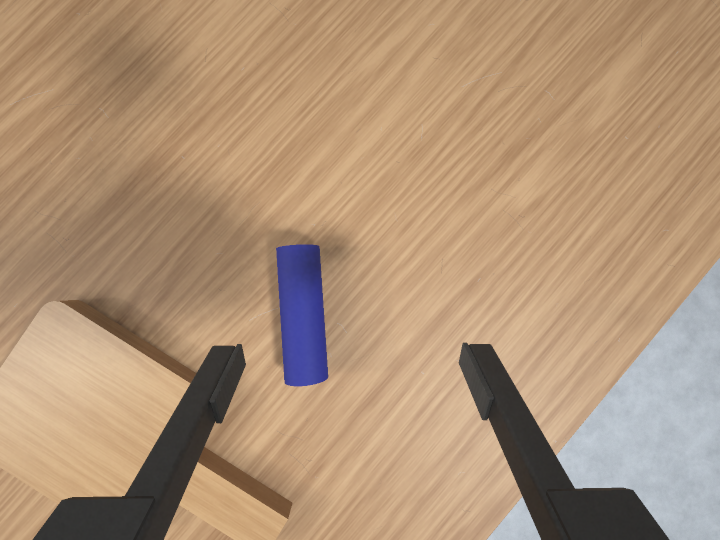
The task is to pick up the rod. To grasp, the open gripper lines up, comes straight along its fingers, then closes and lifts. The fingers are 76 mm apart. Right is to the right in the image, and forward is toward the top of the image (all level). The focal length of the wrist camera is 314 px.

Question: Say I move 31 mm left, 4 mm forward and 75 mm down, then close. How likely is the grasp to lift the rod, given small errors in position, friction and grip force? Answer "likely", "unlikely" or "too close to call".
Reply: too close to call

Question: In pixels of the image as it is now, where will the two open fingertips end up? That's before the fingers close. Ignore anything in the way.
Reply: (236, 318) and (365, 317)
